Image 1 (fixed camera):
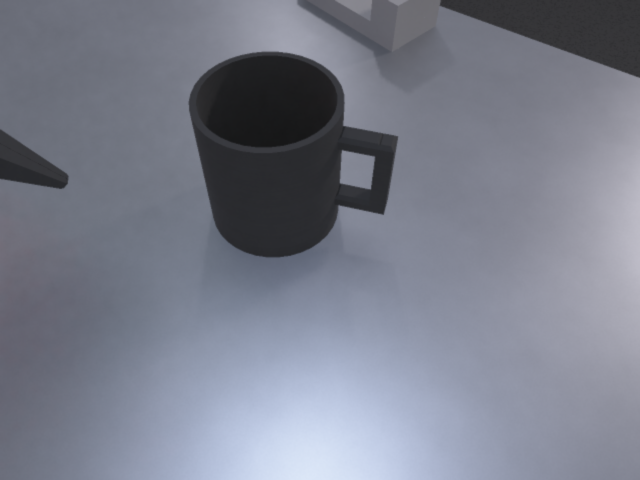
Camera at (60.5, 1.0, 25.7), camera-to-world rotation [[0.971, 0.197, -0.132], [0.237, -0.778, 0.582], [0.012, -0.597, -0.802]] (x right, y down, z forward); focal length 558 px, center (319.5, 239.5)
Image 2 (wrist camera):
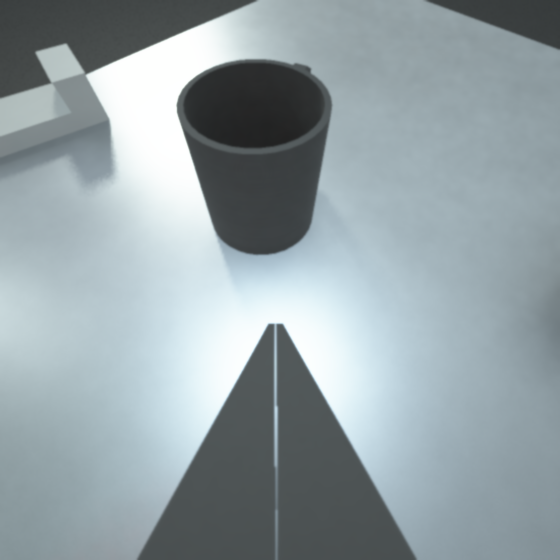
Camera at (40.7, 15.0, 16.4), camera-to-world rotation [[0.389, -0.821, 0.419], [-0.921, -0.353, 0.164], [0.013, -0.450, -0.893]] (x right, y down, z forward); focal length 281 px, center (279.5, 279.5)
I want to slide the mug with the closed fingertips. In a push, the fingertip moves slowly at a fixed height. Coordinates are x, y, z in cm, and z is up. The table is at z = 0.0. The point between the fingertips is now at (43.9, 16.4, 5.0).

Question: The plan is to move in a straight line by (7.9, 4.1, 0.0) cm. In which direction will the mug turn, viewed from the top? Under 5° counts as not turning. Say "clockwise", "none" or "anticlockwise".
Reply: none

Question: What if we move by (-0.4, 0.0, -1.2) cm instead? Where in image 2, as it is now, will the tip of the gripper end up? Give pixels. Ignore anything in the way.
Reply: (271, 343)

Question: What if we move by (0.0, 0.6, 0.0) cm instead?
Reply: (262, 321)

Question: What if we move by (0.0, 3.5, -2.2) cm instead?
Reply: (212, 314)

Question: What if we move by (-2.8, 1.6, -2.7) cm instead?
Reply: (220, 383)

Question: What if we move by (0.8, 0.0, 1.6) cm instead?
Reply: (284, 295)

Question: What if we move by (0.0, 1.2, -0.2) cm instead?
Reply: (250, 317)

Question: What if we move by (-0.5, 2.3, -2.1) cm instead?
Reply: (228, 330)
